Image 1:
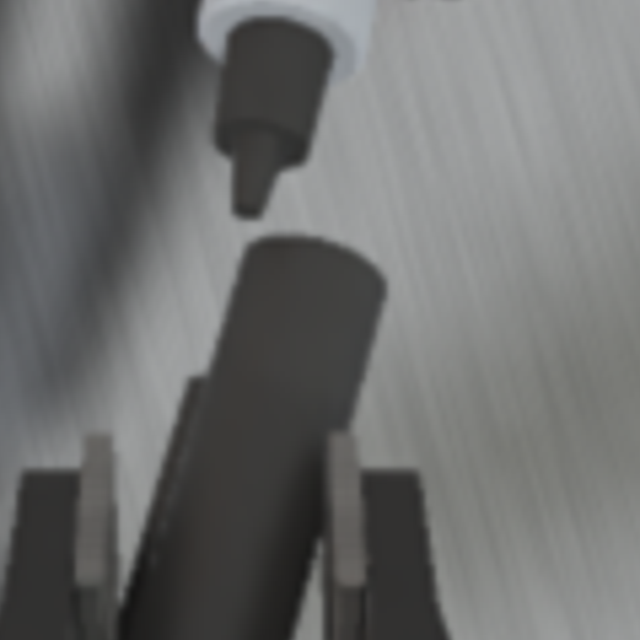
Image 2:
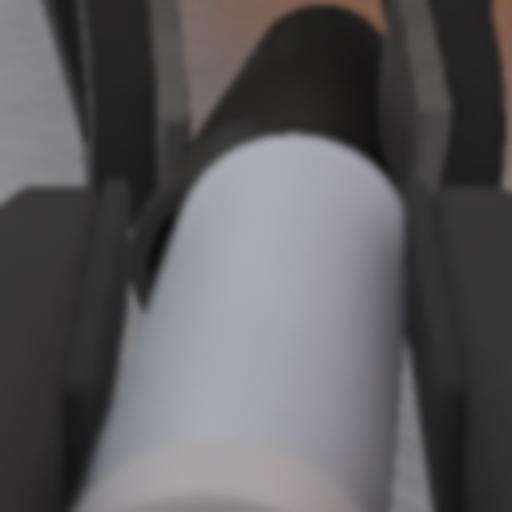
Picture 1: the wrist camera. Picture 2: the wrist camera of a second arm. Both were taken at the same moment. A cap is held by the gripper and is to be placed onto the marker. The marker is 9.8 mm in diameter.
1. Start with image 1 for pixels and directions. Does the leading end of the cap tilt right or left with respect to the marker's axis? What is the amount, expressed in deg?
5 degrees right
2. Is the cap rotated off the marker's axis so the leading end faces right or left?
Right
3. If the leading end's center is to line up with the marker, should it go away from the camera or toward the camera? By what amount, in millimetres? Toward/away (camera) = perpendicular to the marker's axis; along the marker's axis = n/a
7 mm toward
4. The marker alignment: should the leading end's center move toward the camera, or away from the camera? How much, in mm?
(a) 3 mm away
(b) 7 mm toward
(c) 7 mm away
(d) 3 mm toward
b
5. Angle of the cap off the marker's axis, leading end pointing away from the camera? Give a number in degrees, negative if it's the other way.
0
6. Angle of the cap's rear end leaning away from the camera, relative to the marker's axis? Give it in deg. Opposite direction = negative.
0
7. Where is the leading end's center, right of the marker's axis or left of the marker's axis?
Right
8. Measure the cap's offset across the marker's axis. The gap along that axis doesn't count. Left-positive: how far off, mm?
-7 mm
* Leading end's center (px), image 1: (315, 270)
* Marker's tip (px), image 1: (247, 213)
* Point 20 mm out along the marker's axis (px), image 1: (203, 427)
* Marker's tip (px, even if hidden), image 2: (309, 174)
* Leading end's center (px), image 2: (219, 268)
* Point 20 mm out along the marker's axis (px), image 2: (325, 102)
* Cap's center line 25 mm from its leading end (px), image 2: (272, 170)
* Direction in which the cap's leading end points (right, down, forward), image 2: [-0.12, 0.27, -0.96]
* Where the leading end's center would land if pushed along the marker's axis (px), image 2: (218, 271)
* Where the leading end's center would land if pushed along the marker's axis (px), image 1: (317, 263)
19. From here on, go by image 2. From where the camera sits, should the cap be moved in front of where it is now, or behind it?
in front
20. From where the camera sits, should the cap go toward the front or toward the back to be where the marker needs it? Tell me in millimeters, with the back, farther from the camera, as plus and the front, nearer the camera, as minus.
-9 mm
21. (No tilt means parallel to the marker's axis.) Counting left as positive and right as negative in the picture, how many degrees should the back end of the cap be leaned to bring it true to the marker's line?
4°
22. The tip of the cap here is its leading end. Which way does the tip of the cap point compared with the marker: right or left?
Left
